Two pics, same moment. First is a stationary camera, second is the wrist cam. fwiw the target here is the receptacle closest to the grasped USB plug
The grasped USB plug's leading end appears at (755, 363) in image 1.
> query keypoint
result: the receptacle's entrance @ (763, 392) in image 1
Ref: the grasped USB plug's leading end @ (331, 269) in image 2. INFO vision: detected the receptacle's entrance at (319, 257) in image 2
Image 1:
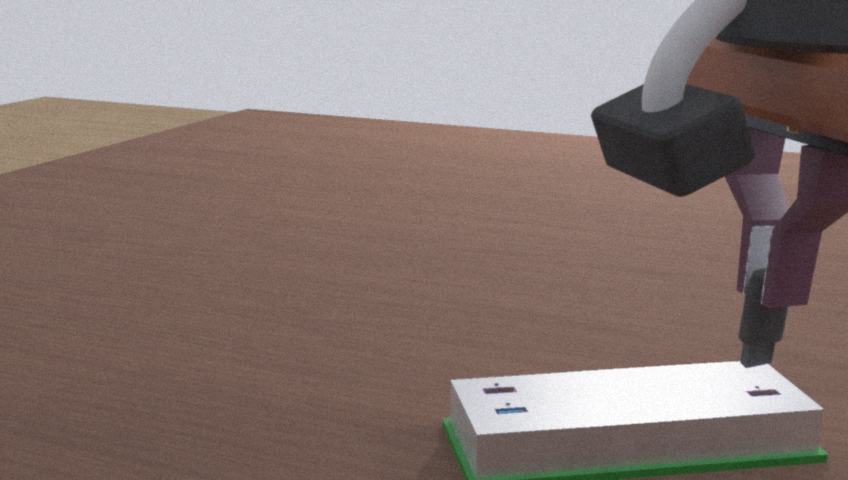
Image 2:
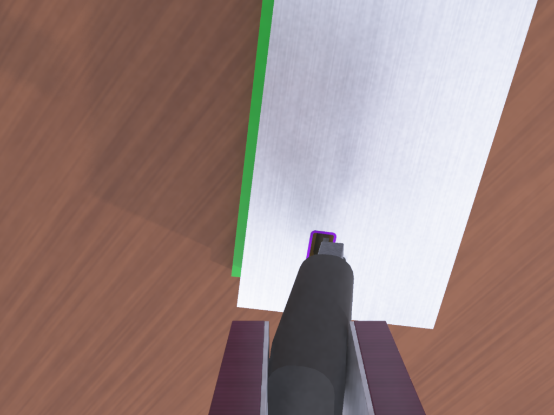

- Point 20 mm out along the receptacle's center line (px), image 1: (768, 346)
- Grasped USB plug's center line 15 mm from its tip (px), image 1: (761, 331)
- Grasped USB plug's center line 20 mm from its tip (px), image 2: (320, 321)
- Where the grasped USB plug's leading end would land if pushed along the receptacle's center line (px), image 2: (325, 241)
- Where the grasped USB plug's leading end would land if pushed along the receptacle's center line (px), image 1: (752, 392)
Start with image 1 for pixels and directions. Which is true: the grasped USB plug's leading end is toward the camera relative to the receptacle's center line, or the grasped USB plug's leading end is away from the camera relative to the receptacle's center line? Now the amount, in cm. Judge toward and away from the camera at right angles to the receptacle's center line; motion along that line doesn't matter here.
0.15 cm toward
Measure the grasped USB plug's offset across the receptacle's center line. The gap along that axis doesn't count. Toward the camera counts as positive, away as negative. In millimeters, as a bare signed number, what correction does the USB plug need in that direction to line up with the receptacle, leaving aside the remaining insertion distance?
-1.5
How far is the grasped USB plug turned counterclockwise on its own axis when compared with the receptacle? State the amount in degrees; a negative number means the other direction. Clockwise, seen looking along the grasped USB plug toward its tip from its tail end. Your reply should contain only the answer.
8
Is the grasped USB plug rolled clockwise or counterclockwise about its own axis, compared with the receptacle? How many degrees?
8° counterclockwise
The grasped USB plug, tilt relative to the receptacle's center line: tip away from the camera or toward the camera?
Away
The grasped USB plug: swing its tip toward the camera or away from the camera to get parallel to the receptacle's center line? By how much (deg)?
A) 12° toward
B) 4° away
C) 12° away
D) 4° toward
A
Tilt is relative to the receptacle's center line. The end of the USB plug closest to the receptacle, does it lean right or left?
It leans left.
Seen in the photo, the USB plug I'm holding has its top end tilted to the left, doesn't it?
No
